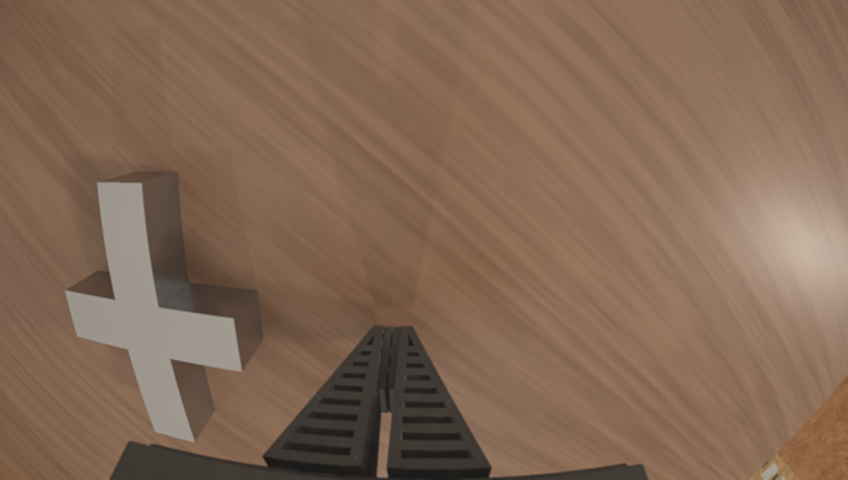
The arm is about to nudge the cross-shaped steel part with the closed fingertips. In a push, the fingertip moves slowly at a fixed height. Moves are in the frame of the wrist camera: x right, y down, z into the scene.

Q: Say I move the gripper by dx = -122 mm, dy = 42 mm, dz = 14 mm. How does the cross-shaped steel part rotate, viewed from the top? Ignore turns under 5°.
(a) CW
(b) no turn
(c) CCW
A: a

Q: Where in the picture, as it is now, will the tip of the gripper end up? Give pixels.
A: (130, 404)

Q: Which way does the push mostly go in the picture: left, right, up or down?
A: left

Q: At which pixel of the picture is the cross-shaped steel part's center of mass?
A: (157, 316)

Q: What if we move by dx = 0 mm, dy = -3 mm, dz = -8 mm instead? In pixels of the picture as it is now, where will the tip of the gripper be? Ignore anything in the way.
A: (391, 336)

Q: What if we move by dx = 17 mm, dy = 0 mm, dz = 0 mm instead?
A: (445, 339)
